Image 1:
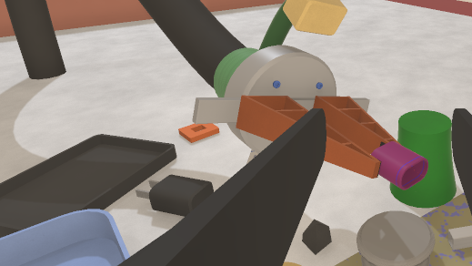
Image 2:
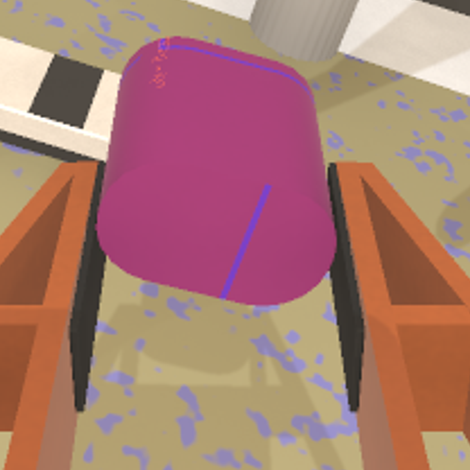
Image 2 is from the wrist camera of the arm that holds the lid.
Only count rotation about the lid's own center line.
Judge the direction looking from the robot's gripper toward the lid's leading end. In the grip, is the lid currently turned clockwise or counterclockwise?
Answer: clockwise
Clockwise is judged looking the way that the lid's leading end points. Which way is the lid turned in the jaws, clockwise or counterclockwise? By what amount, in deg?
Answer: clockwise, 17.3 degrees
